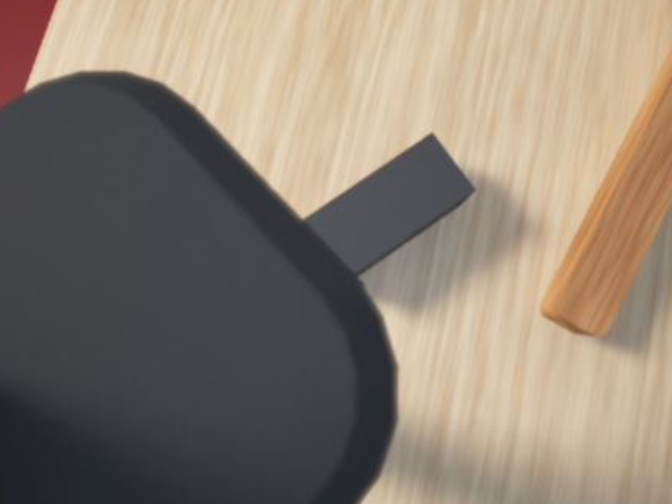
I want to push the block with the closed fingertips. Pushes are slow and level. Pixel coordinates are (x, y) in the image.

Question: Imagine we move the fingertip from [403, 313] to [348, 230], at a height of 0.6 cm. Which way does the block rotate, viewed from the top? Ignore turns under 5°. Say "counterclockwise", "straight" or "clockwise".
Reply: clockwise
